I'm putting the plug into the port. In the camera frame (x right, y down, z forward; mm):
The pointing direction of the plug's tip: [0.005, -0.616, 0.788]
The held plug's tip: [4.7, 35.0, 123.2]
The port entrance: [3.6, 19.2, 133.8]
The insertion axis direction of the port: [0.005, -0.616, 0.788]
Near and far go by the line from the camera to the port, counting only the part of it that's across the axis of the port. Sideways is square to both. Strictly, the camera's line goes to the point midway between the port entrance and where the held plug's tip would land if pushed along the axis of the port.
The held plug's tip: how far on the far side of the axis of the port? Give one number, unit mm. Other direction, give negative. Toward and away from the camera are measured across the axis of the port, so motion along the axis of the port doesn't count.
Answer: 6
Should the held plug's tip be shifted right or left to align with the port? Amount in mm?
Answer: 1 mm left
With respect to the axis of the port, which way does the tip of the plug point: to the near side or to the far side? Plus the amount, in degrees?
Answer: 0 deg
